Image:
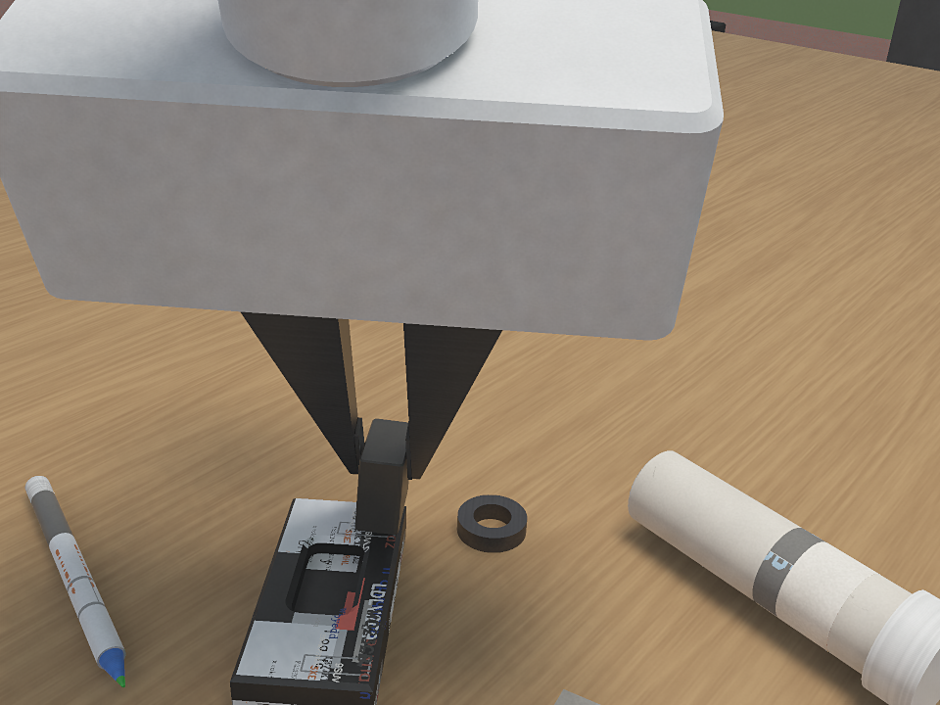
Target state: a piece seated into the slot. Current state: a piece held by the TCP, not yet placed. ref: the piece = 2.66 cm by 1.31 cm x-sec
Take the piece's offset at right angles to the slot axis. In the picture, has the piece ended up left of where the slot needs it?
No
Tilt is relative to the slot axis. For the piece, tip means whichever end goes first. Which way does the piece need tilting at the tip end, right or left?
Right
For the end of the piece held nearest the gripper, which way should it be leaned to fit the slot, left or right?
left
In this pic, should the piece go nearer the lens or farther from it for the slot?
Nearer
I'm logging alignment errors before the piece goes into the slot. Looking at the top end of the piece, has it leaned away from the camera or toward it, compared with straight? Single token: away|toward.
away
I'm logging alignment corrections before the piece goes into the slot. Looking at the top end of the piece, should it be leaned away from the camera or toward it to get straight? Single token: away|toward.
toward
